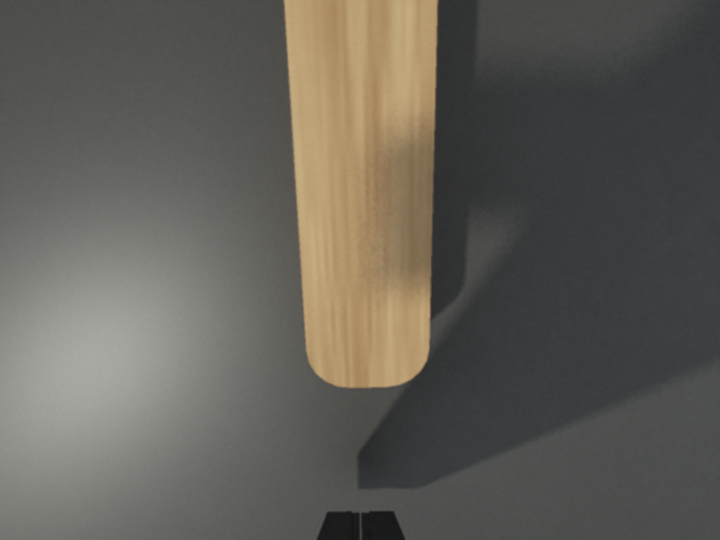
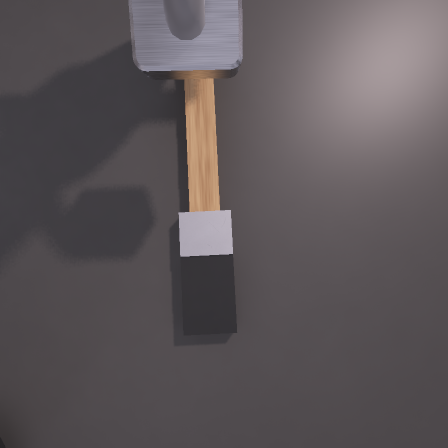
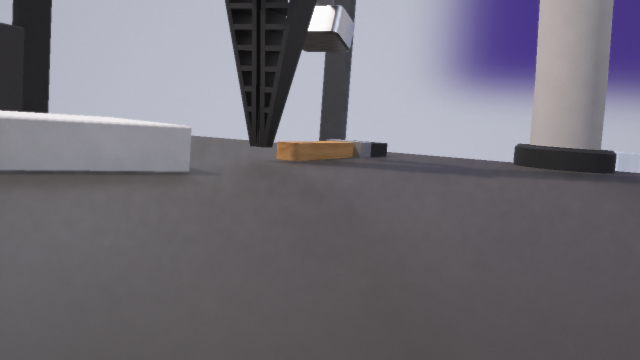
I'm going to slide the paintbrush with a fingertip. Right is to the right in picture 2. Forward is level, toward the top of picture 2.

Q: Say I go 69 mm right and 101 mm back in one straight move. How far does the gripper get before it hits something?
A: All the way
